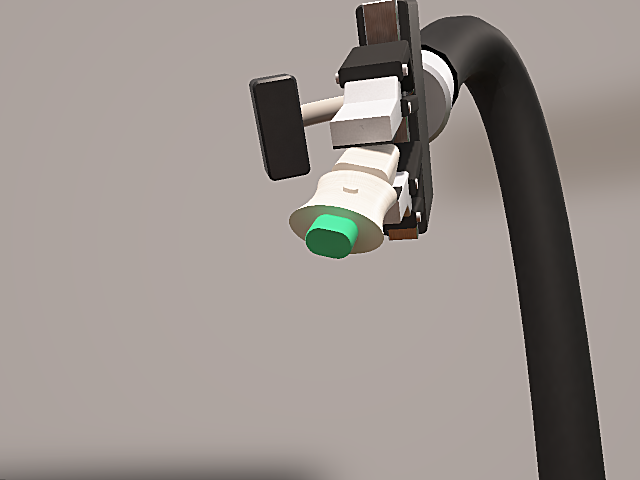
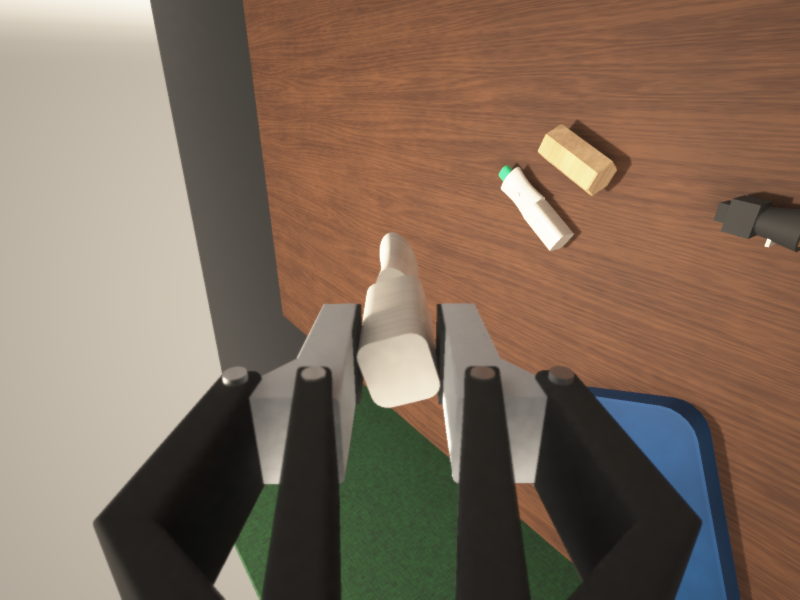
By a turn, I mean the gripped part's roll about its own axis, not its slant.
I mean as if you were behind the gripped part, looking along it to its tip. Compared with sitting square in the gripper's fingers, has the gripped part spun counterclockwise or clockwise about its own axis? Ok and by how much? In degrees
16 deg counterclockwise

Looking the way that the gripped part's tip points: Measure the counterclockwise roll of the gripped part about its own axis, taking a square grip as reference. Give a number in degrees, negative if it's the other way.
16

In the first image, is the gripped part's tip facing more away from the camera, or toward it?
Toward
